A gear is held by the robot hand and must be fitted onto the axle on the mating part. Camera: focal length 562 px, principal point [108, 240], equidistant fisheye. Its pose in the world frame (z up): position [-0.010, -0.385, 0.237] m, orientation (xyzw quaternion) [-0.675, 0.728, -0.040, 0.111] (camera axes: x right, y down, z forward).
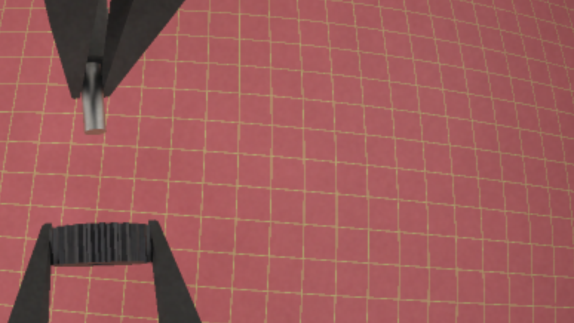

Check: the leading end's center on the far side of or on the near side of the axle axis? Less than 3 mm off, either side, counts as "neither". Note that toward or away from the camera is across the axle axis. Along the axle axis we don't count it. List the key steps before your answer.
Leading end at [100, 228], axle at [95, 132]
Gap along the axis ≈ 29.1 mm
Pushed straight on, it lands at [92, 122]
Its miss has a component of 9.5 px to the near side
Scale that way ≈ 0.98 px/mm
Offset = 9.5 / 0.98 = 9.7 mm
Answer: near side
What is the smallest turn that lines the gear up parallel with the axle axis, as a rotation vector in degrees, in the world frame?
[0, 0, 3]
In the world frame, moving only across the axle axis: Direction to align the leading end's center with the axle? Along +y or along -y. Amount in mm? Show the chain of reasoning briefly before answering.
Move right ≈ 0.6 mm, along [0.01, -0.99, -0.10]
Move to the far side ≈ 9.7 mm, along [0.14, 0.10, -0.99]
y: 0.6 × -0.99 + 9.7 × 0.1 = 0.4 mm
Answer: 0.4 mm +y
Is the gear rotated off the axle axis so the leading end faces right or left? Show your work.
Leading end at [100, 228]
10 mm back along its center line: [101, 266]
If it were straight, that would be at [103, 265]
The difference has a component of 1.7 px left
At about 3.8 px/mm, that's 1.7 / 3.8 = 0.4 mm
Its back end leans asin(0.4 / 10) = 2° that way, so its leading end points right
Answer: right
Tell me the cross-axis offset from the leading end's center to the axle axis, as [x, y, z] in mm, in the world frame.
[1.3, 0.4, -9.6]
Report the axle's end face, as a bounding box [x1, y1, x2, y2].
[84, 128, 106, 135]
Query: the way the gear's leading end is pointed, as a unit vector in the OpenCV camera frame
[-0.03, -1.00, 0.08]
